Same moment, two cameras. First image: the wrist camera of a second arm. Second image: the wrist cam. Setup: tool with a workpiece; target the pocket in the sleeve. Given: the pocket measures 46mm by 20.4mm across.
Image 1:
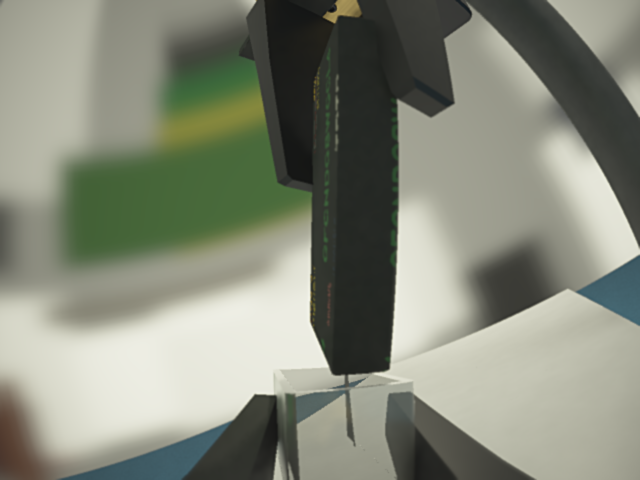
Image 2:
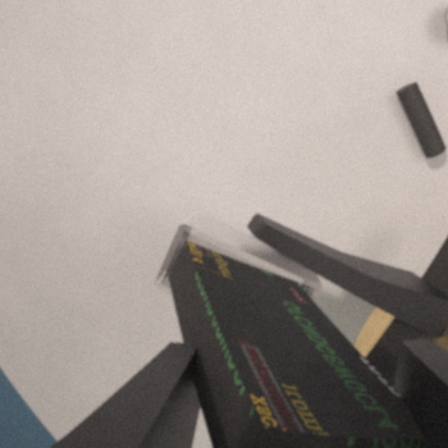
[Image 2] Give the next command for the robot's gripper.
Swing the workpiece's back end 19.6 degrees left and 3.1 degrees towards the camera, pivoting on its leading end. Move the workpiece 5.3 mm away from the camera. Then push it straight in.

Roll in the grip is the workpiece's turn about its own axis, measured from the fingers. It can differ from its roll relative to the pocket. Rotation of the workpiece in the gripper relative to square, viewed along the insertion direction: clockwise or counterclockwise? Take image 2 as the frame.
Clockwise

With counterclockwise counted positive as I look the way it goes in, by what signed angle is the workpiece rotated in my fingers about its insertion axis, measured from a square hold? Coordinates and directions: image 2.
-27.4°
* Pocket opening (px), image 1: [326, 375]
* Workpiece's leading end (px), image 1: [342, 345]
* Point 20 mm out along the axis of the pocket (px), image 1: [322, 296]
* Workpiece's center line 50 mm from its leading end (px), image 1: [347, 148]
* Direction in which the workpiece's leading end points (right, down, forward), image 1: [-0.02, 1.00, 0.03]
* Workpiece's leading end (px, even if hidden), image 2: [233, 278]
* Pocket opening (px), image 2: [236, 288]
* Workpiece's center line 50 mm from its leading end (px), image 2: [291, 377]
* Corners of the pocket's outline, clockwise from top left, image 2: [184, 230], [315, 288], [288, 340], [160, 284]
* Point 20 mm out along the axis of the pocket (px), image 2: [231, 310]
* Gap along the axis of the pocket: 7.4 mm
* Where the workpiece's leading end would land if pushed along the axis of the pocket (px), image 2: [235, 271]
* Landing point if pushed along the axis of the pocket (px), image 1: [343, 373]
